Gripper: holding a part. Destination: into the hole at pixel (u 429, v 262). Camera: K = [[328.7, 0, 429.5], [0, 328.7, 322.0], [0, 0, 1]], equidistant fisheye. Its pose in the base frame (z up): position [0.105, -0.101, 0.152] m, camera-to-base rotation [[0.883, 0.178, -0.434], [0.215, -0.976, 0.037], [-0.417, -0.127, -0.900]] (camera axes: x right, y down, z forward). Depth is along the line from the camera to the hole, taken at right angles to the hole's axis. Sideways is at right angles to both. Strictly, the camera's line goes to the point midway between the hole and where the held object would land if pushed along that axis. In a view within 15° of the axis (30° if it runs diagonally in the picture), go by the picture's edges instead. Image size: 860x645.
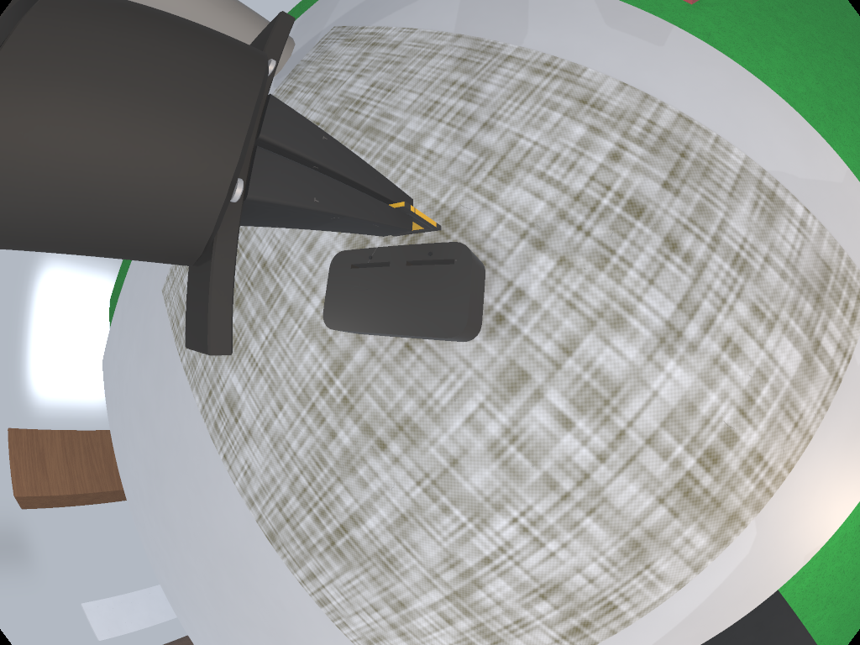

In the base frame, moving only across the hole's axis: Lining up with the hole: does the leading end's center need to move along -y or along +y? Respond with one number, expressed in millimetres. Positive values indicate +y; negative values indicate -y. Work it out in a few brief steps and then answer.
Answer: Move down in the image ≈ 7.9 mm, along [-0.47, -0.88, 0.00]
Move farther from the camera ≈ -10.8 mm, along [-0.88, 0.47, 0.00]
y: 7.9 × -0.88 + -10.8 × 0.47 = -12.0 mm
Final answer: -12.0
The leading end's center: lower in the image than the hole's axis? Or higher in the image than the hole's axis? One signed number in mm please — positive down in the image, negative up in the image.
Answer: -7.9
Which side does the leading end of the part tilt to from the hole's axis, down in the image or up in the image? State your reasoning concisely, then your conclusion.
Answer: Leading end at [417, 231]
10 mm back along its center line: [406, 225]
If it were straight, that would be at [406, 223]
The difference has a component of 2.1 px down in the image
At about 2.33 px/mm, that's 2.1 / 2.33 = 0.9 mm
Its tail end leans asin(0.9 / 10) = 5° that way, so its leading end points up in the image
Final answer: up
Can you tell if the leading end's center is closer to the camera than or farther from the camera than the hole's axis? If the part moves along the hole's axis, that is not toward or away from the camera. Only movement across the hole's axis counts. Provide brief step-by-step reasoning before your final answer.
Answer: Leading end at [417, 231], hole at [429, 262]
Gap along the axis ≈ 7.4 mm
Pushed straight in, it lands at [424, 237]
Its miss has a component of 19.6 px farther from the camera
Scale that way ≈ 1.82 px/mm
Offset = 19.6 / 1.82 = 10.8 mm
Final answer: farther
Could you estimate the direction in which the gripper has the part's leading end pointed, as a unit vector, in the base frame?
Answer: [0.00, 0.10, -0.99]
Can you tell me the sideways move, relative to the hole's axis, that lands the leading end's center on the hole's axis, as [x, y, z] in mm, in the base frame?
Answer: [5.8, -12.1, 0.0]
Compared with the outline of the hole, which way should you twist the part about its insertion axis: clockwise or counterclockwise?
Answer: Twist it clockwise.
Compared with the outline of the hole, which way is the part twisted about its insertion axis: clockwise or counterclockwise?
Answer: It's twisted counterclockwise.
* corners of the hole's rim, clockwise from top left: [406, 260], [454, 258], [454, 264], [406, 265]
